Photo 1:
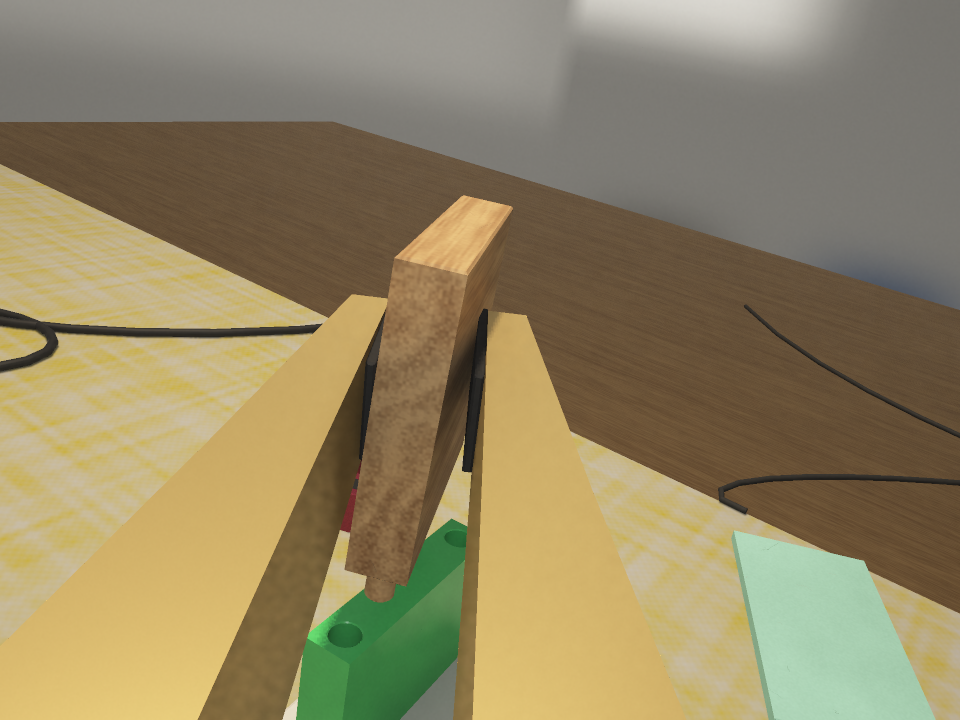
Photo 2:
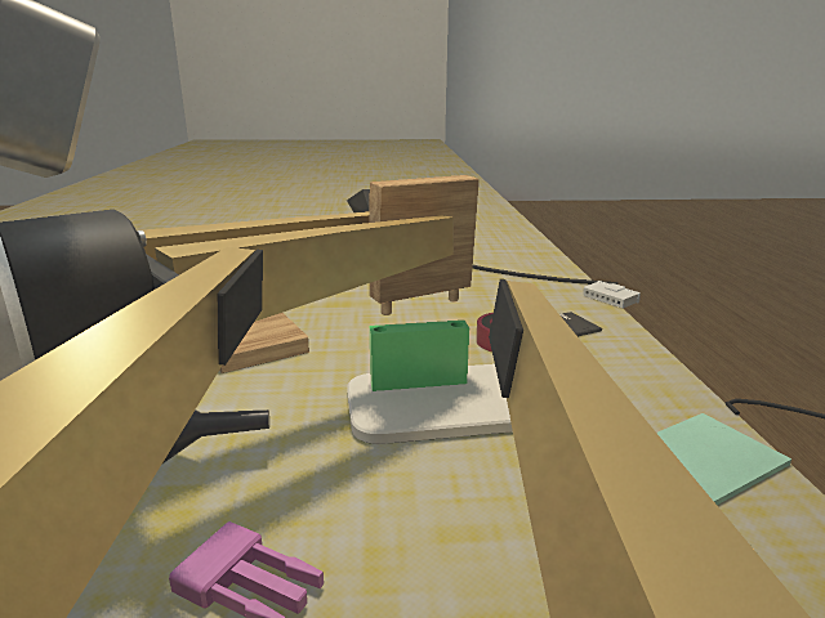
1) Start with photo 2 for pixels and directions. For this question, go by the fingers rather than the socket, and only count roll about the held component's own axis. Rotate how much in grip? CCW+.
+8°
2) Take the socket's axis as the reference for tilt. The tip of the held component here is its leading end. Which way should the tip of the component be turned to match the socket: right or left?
Right
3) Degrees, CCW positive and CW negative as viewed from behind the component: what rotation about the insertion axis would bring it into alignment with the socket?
-21°
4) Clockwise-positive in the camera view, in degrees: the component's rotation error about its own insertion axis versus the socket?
-21°
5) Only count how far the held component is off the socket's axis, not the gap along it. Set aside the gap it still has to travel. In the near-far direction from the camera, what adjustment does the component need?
Move it nearer the camera.
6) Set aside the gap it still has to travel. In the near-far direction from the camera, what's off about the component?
It's too far from the camera.
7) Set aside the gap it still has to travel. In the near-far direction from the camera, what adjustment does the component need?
Move it nearer the camera.
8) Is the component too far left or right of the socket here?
right
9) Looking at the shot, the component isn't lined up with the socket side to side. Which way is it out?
Right
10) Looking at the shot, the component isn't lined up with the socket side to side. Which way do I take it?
Left
